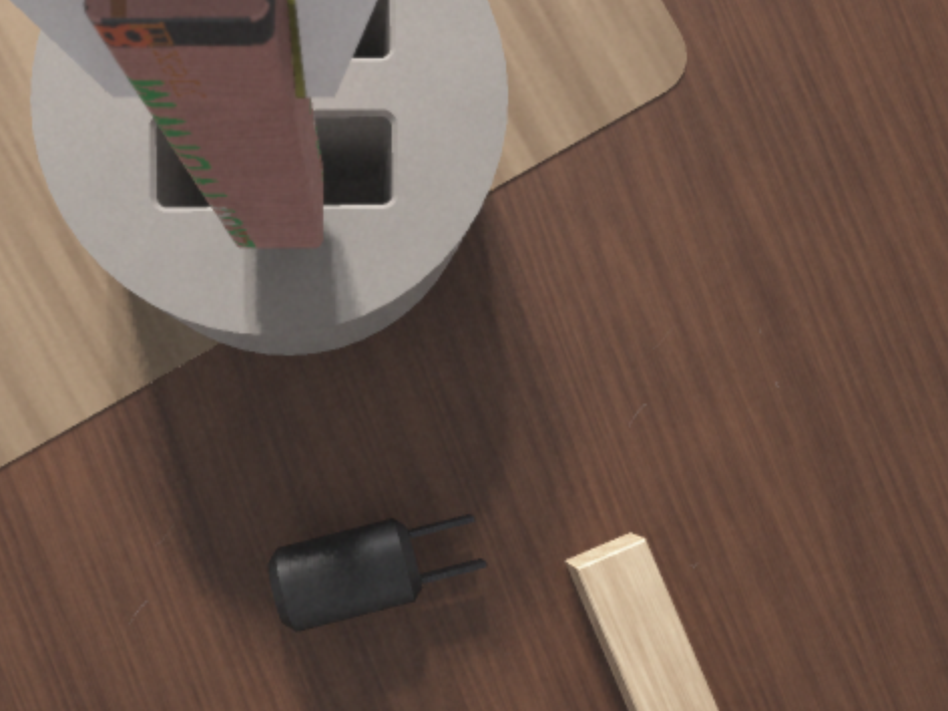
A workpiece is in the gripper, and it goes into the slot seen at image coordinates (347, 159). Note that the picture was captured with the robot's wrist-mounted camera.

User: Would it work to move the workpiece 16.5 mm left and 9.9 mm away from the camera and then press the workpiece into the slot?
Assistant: Not yet. That move goes the wrong way. Tilt the workpiece's tail end 2 degrees toward the camera, pivoting on its lower end. Move the workpiece 16.5 mm right and 9.9 mm away from the camera. Then slide it straight in.

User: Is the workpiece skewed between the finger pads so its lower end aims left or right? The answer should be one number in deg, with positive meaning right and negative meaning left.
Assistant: +1

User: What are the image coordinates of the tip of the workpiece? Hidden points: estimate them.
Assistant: [278, 205]

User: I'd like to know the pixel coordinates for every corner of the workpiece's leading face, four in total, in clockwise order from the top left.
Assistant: [235, 161], [323, 161], [323, 248], [234, 248]

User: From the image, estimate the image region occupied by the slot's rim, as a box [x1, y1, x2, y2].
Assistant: [302, 114, 393, 204]

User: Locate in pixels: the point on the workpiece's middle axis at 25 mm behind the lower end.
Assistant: [261, 159]

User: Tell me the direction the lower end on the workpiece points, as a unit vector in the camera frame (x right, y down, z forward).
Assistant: [0.02, 0.05, 1.00]

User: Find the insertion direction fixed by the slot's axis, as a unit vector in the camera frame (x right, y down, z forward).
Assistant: [0.00, 0.01, 1.00]

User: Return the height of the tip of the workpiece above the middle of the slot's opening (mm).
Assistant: 7.2

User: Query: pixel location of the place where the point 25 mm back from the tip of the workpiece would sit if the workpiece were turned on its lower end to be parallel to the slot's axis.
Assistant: [265, 164]

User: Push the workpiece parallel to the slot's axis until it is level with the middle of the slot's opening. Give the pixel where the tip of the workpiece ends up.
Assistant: [282, 214]

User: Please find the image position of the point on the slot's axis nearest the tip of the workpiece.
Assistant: [347, 147]

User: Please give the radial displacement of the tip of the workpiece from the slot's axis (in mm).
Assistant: 19.3
